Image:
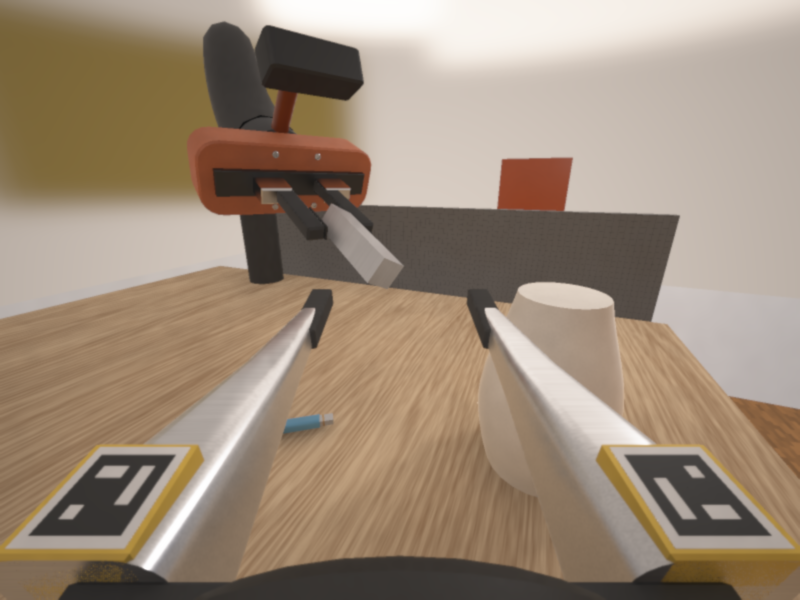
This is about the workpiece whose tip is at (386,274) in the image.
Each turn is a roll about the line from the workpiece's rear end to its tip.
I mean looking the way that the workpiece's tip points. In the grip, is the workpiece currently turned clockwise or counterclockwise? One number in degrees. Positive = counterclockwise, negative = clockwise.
27
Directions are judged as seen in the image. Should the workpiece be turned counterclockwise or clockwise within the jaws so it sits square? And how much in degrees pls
Counterclockwise, 27°
